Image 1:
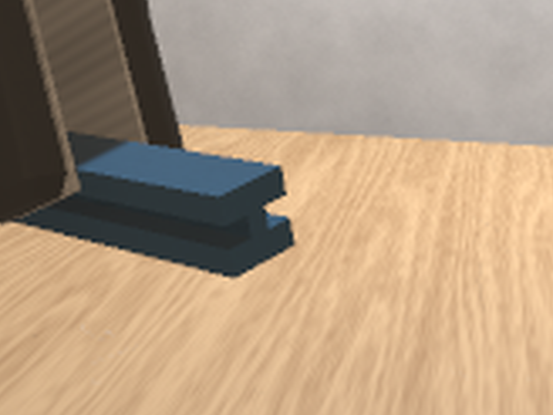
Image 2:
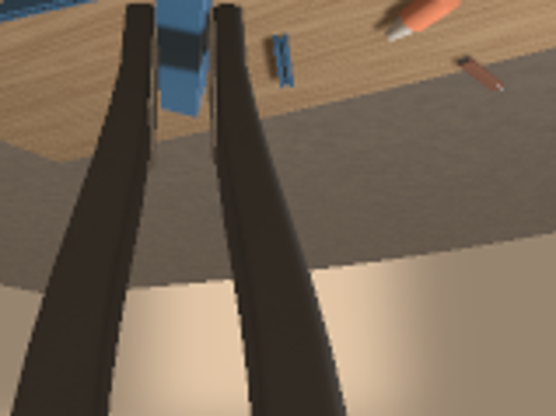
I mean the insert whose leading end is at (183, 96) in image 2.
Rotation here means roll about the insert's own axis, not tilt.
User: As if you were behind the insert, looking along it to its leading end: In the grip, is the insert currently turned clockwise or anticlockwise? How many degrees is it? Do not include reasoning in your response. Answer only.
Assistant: 14 deg clockwise
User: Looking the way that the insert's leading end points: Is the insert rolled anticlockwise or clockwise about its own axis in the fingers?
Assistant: clockwise
